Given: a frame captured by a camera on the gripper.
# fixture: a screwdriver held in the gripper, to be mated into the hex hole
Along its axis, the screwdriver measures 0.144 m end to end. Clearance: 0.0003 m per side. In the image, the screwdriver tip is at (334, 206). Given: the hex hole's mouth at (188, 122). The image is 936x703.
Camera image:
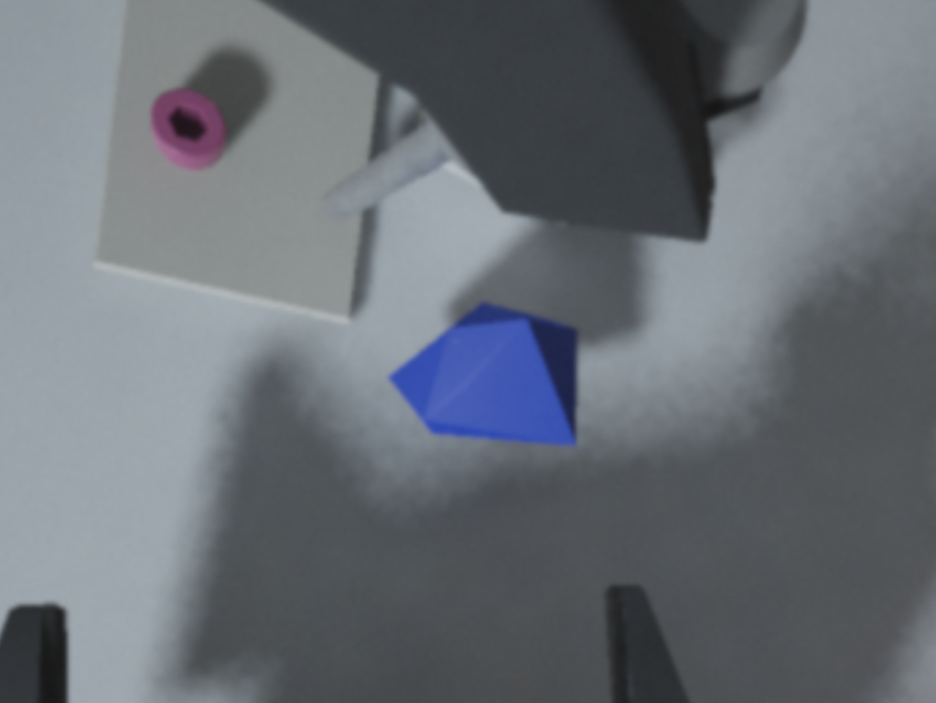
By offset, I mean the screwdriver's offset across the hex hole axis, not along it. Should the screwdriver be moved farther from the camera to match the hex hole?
Yes
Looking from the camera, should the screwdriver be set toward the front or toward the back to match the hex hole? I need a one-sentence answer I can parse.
It should be set toward the back.
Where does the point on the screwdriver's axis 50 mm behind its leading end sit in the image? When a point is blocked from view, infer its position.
(412, 158)
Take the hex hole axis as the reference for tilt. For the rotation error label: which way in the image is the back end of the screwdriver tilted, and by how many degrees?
Right, 8°
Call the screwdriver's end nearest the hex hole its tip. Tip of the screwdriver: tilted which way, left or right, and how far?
8° to the left
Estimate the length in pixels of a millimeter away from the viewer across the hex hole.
5.5
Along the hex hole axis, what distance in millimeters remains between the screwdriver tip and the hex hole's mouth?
1 mm
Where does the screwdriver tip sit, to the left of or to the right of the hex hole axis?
Right
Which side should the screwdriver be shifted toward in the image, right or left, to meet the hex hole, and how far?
Left, 26 mm
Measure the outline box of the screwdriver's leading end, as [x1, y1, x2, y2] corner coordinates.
[319, 191, 349, 221]
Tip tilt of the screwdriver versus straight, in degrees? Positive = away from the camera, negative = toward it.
+4°
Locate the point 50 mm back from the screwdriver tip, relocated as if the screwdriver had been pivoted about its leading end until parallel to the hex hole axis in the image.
(366, 120)
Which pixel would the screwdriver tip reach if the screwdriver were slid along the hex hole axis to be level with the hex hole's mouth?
(334, 207)
